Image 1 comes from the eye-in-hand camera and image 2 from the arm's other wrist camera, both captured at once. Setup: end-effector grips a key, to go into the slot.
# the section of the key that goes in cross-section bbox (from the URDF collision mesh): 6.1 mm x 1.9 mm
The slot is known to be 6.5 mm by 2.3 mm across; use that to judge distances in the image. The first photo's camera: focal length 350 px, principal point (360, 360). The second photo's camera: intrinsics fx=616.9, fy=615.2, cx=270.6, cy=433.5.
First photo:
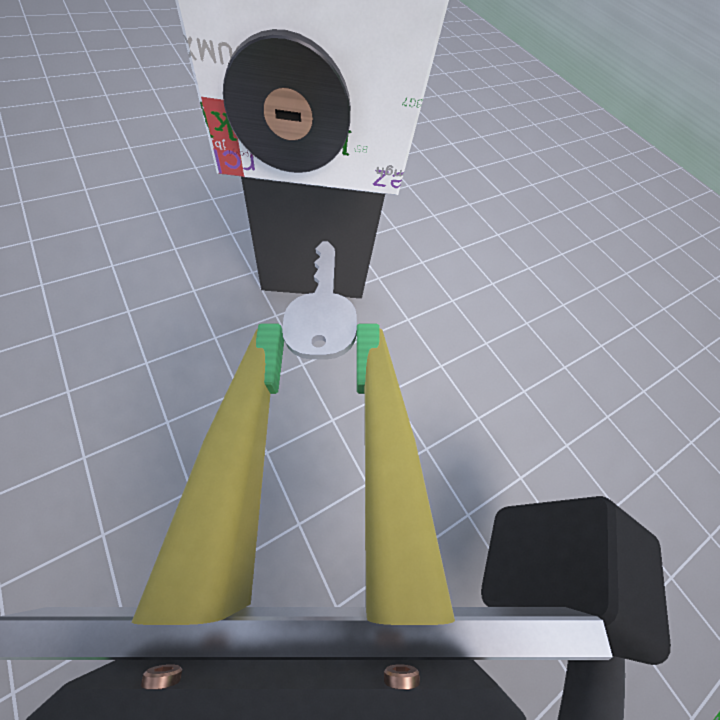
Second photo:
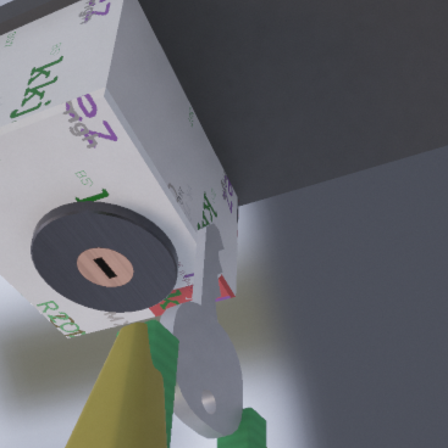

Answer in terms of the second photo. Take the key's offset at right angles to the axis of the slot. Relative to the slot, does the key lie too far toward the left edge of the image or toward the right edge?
It lies too far toward the right edge.
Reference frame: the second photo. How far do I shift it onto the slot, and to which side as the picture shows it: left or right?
19.6 mm to the left
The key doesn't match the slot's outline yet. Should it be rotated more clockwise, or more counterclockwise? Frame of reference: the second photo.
It should be rotated more clockwise.
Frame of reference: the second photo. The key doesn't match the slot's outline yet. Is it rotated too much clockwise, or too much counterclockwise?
It's rotated too much counterclockwise.
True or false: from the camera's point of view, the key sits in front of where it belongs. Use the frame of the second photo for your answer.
True
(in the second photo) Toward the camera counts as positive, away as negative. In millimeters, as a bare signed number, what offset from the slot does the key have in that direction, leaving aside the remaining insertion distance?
27.1
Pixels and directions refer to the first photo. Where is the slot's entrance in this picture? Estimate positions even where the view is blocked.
(288, 115)
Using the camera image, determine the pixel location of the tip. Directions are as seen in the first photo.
(325, 243)
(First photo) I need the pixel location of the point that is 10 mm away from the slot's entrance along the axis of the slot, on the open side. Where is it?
(284, 138)
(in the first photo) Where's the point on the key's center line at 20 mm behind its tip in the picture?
(322, 293)
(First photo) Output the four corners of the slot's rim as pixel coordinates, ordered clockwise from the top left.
(274, 108), (301, 112), (301, 122), (275, 118)
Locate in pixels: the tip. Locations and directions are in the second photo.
(211, 228)
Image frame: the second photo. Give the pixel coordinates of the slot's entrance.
(105, 267)
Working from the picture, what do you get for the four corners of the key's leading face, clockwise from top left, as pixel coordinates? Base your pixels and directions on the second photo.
(204, 226), (213, 222), (218, 229), (210, 233)
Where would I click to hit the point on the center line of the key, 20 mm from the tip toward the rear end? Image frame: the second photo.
(206, 315)
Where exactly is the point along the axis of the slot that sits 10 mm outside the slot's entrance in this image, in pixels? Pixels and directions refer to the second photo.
(99, 303)
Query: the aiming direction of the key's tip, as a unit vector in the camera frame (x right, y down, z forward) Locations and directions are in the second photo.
[0.00, -0.88, 0.47]
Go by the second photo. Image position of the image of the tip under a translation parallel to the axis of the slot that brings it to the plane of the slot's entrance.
(214, 188)
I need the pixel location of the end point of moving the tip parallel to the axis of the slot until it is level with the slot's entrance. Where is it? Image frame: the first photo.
(326, 221)
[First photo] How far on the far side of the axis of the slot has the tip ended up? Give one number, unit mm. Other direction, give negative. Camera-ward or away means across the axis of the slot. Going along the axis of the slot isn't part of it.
30.4
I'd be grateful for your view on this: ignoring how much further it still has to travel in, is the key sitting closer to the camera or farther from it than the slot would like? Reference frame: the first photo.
farther
